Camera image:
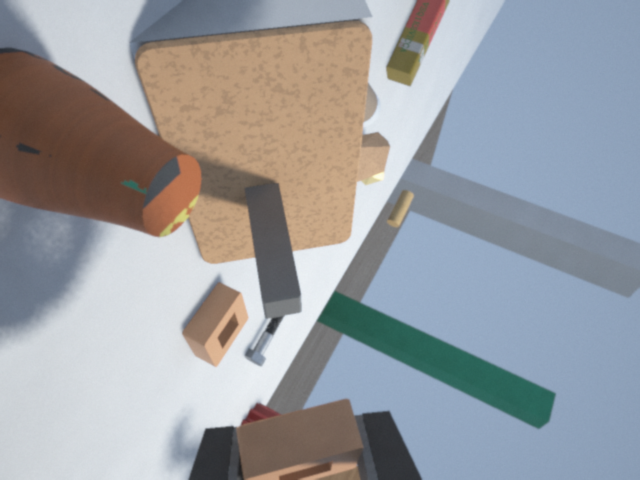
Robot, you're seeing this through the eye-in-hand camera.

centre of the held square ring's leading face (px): (295, 425)
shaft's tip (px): (283, 308)
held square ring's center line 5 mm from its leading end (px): (300, 449)
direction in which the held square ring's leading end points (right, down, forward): [-0.25, -0.81, 0.54]
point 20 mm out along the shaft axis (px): (297, 389)
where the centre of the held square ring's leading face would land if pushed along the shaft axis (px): (276, 316)
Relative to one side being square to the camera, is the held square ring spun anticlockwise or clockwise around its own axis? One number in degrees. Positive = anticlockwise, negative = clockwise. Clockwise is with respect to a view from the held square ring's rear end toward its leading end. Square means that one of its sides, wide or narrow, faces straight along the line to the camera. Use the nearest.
-1.4
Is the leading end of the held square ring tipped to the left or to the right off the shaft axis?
left
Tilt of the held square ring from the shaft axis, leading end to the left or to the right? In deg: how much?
left, 2.9 degrees
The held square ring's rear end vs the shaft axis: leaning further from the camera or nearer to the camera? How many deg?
further, 0.8 degrees
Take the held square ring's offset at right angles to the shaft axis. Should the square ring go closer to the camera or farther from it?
Closer
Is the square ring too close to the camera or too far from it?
Too far
